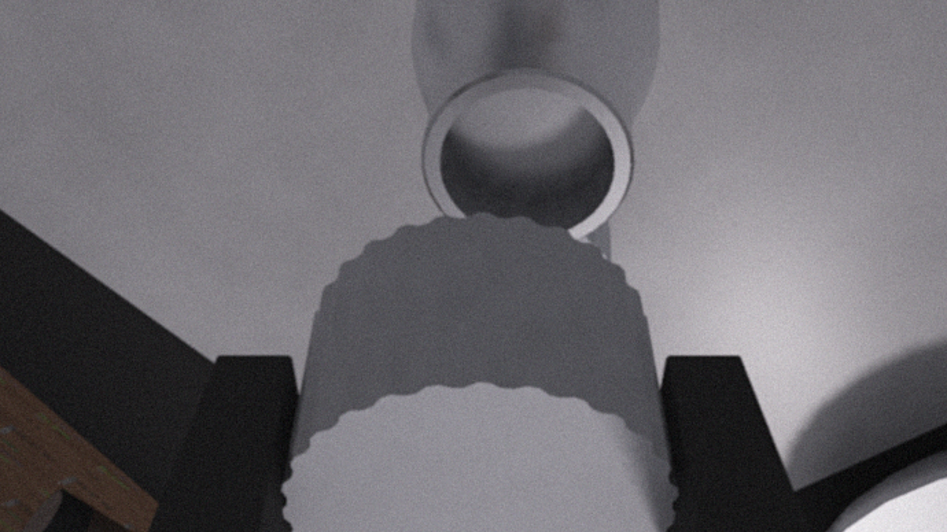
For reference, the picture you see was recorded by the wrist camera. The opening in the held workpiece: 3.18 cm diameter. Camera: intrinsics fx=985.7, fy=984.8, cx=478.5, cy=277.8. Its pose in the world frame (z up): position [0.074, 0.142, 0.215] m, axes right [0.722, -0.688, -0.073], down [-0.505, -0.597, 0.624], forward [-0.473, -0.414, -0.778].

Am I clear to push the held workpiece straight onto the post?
Not yet. Swing the held workpiece's back end 4.1 degrees left and 2.7 degrees toward the camera, pivoting on its leading end. Move the held workpiece 3.8 mm right and 2.2 mm away from the camera. Then slide it straight on.
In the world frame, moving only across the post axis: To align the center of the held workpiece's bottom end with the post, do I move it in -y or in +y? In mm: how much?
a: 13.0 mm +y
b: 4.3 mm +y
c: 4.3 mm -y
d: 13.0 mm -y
c
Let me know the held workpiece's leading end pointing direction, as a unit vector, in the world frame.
[-0.02, 0.08, -1.00]
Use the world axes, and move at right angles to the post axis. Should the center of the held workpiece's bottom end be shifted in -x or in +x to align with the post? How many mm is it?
+x, 1.0 mm
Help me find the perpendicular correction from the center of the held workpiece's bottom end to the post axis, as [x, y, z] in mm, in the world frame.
[1.0, -4.3, 0.0]
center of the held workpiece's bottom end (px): (480, 344)
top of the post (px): (526, 167)
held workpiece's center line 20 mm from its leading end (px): (479, 496)
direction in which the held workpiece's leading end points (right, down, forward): [0.00, -0.66, 0.75]
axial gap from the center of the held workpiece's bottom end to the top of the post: 40.0 mm
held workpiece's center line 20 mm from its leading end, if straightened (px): (465, 489)
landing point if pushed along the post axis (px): (500, 152)
